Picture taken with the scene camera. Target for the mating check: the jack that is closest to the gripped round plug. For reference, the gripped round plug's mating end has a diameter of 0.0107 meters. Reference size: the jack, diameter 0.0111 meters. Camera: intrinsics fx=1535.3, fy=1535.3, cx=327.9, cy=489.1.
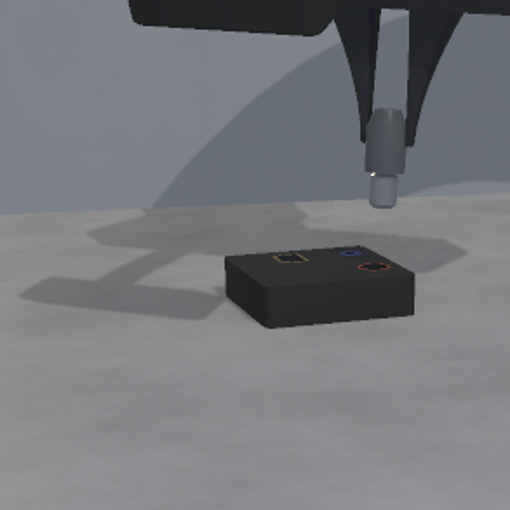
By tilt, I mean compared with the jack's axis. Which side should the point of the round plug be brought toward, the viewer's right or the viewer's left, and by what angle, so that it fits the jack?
The viewer's right, 4°
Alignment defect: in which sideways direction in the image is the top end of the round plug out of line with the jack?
Right
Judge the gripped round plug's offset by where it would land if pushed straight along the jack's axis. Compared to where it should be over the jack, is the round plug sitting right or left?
right
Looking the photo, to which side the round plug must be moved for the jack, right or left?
Left
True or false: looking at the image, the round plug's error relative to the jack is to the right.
True
